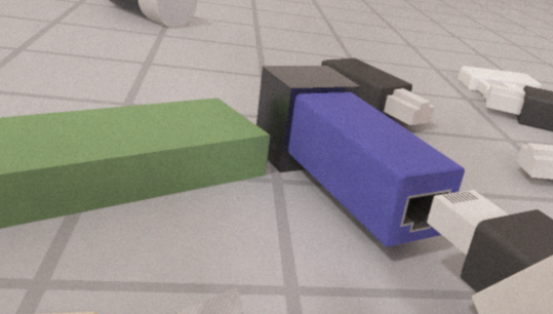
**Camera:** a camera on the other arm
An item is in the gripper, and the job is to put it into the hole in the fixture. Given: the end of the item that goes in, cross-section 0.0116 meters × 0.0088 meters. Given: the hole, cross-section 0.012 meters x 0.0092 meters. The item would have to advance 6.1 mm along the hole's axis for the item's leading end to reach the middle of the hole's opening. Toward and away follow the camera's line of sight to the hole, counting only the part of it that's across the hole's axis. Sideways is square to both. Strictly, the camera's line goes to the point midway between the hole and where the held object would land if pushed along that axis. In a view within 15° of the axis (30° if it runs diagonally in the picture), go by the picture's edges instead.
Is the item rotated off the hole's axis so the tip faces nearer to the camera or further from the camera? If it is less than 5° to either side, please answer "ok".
ok

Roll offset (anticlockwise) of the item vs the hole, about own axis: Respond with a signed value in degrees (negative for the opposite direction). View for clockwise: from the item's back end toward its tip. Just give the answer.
-0.5

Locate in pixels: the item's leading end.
(449, 205)

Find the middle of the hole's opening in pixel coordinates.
(426, 207)

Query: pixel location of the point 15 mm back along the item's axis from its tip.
(498, 242)

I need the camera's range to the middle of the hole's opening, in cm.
13.0 cm

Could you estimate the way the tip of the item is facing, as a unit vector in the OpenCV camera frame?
[-0.51, -0.46, 0.73]

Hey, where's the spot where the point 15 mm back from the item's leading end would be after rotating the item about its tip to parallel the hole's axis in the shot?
(498, 242)

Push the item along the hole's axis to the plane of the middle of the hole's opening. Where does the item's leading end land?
(432, 192)
